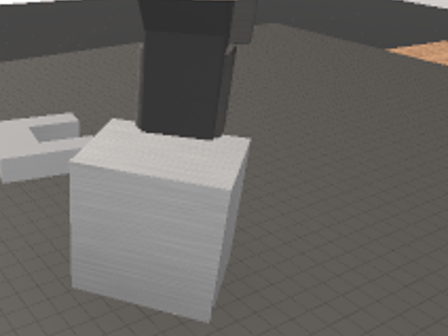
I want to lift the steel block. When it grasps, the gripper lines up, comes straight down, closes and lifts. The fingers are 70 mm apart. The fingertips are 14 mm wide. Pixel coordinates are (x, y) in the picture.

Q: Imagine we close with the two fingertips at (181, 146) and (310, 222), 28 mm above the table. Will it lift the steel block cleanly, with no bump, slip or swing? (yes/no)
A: no
